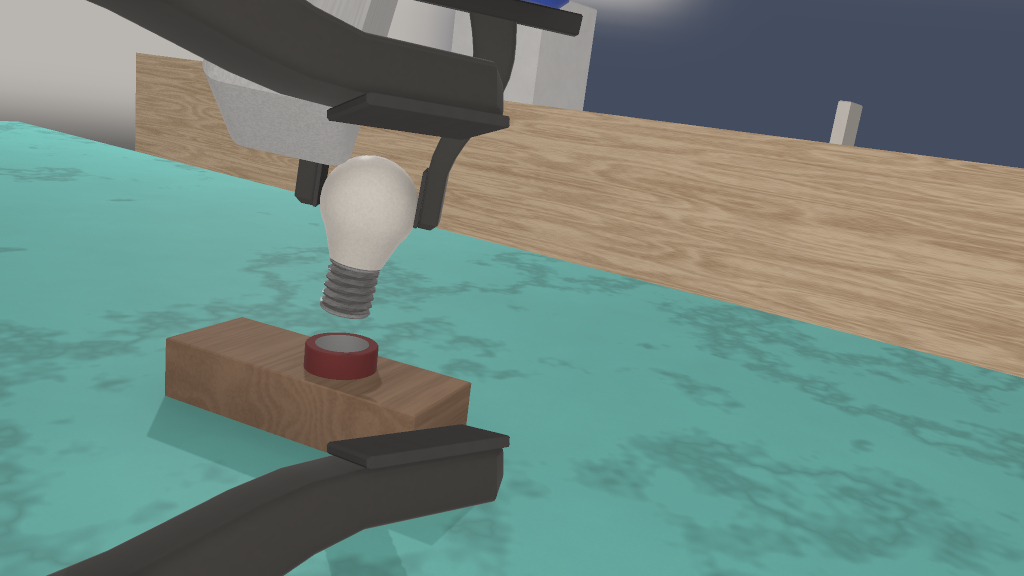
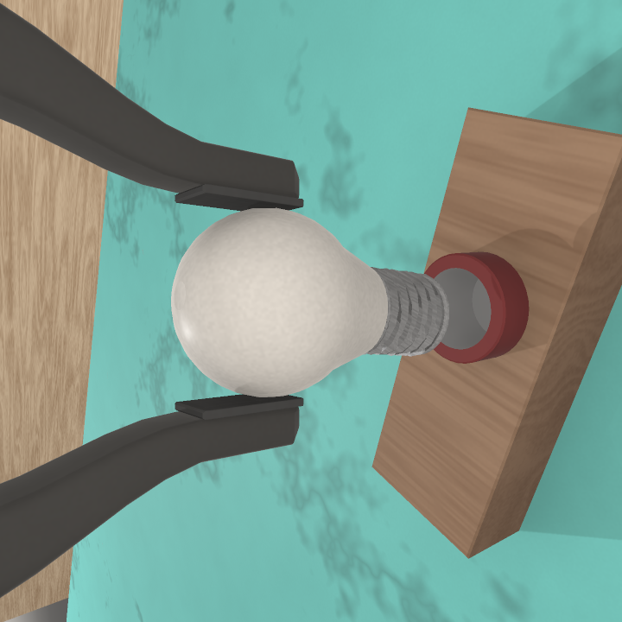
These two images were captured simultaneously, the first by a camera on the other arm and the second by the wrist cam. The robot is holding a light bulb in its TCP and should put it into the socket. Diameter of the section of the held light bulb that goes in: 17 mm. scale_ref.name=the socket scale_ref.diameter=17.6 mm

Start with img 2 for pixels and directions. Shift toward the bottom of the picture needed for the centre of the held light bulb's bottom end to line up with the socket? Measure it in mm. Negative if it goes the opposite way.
0

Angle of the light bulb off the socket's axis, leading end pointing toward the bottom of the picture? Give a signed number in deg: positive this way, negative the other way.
8.7

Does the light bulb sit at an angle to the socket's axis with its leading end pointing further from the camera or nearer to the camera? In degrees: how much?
1.1° further
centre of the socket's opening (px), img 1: (342, 343)
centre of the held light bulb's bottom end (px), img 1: (344, 310)
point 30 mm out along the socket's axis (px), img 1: (349, 255)
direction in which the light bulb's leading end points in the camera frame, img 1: [-0.27, 0.93, 0.23]
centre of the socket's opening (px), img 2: (456, 308)
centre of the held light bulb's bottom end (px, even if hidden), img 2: (419, 314)
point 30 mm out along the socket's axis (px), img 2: (349, 323)
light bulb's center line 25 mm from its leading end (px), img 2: (321, 306)
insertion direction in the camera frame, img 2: [0.81, -0.09, 0.58]
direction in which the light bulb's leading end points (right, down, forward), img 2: [0.81, 0.06, 0.58]
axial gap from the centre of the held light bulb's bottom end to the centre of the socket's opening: 11 mm
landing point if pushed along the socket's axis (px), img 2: (455, 309)
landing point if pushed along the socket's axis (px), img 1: (341, 343)
